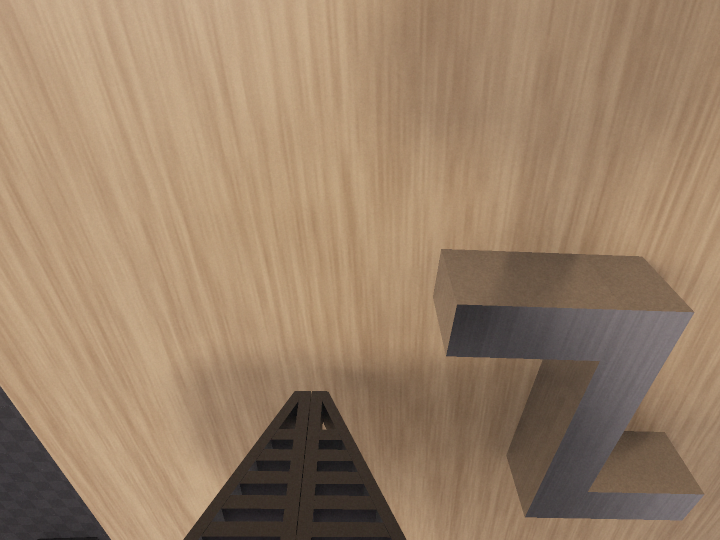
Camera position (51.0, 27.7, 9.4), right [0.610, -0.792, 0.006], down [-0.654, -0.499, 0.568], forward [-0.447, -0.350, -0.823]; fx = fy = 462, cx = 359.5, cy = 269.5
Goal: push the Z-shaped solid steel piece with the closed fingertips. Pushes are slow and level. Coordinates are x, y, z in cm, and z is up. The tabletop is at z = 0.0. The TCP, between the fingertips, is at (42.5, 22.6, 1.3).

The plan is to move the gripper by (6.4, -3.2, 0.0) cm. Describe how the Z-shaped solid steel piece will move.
It slides, and turns clockwise by about 20° (seen from above).

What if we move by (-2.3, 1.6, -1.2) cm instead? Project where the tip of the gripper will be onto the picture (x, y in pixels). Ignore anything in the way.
(226, 386)
